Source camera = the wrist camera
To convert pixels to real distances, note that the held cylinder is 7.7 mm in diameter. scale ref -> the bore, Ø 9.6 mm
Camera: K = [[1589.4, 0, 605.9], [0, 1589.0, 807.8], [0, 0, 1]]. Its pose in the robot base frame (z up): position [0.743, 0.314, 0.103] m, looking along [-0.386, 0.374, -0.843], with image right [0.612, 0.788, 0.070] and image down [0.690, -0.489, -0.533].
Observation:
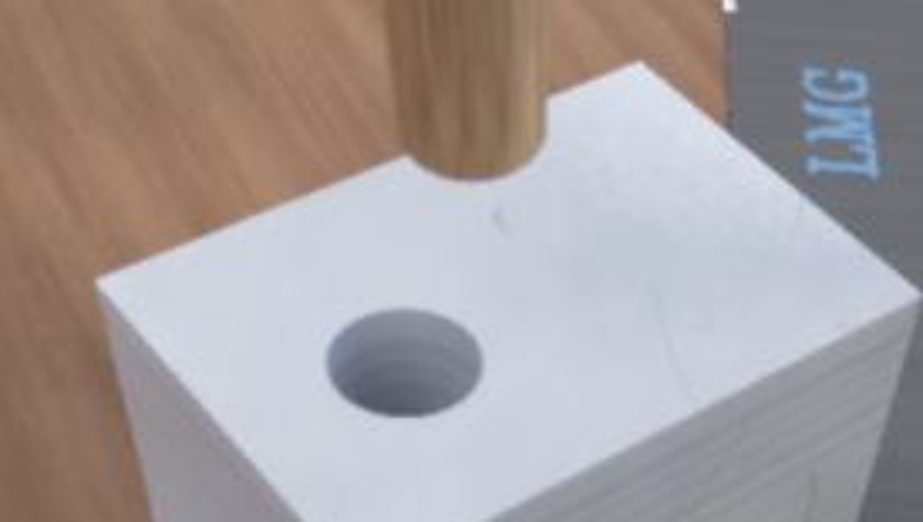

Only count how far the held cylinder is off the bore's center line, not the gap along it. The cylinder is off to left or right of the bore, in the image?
Right

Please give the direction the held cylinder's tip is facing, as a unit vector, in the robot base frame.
[-0.11, 0.14, -0.98]

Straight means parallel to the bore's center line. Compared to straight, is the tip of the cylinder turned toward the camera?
No

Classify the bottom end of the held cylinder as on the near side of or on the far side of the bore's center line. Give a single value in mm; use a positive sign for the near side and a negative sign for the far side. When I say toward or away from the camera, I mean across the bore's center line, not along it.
2.1

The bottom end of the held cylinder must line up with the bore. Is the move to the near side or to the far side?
far side

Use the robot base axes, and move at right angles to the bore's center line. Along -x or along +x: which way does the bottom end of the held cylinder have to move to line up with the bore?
-x

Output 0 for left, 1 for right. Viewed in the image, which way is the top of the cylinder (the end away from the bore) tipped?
0

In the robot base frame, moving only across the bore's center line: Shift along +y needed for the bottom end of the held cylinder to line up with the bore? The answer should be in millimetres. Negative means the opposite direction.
-2.3

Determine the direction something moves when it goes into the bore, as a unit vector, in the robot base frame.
[0.00, 0.00, -1.00]

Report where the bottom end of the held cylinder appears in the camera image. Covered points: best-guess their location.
(473,135)

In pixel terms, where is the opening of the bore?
(405,361)

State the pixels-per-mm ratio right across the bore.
16.6

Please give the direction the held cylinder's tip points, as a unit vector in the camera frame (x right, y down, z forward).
[-0.03, 0.38, 0.93]

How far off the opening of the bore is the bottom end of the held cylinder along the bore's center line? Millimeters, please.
16.9 mm

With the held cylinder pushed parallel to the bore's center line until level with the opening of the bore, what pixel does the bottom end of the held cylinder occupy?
(473,385)

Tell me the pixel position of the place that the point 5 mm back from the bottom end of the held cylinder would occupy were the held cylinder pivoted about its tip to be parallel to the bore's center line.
(473,44)
